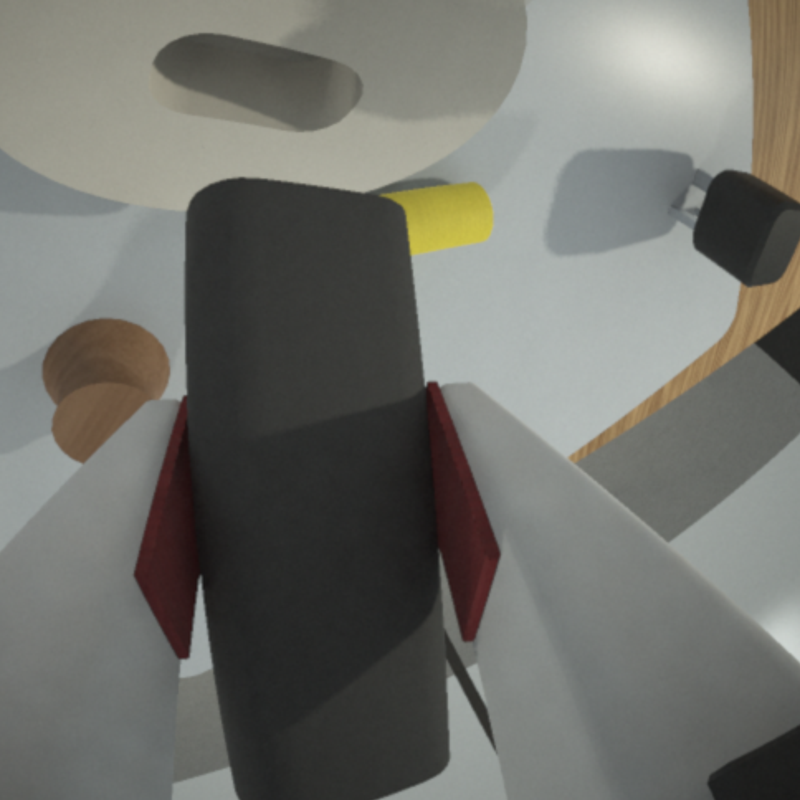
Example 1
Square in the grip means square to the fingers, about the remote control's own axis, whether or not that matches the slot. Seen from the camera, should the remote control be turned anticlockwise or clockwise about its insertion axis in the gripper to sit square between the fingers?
Anticlockwise
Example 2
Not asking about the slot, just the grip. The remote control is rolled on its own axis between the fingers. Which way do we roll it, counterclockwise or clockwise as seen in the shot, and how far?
Counterclockwise, 23°
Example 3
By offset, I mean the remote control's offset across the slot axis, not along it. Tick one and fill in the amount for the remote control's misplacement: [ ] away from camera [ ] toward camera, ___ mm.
Away from camera, 1.7 mm
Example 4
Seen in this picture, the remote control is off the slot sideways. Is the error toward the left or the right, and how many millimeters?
Toward the right, 6.1 mm
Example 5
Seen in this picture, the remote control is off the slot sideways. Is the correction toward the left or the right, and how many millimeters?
Toward the left, 6.1 mm
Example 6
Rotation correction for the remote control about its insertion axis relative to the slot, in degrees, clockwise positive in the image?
+2
